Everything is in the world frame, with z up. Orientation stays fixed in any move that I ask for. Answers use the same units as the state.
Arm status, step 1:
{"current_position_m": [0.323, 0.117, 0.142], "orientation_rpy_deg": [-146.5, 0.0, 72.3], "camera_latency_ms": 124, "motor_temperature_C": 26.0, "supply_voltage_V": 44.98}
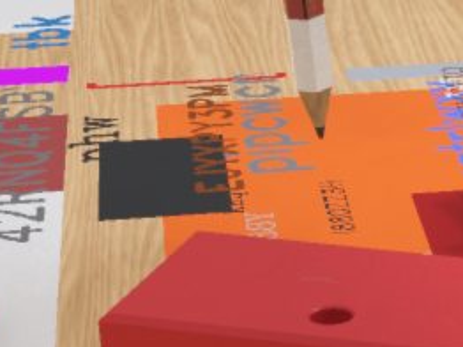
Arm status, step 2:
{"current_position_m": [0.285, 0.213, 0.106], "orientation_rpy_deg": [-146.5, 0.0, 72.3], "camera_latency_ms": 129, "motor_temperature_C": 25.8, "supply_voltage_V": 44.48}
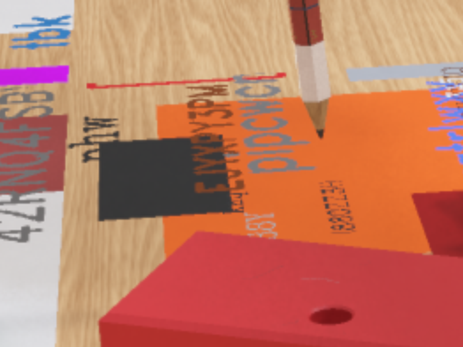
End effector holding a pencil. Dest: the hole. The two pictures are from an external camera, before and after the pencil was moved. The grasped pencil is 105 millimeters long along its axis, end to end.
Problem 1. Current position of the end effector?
[0.285, 0.213, 0.106]
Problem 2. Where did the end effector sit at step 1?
[0.323, 0.117, 0.142]
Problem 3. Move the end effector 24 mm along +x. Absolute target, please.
[0.309, 0.213, 0.106]
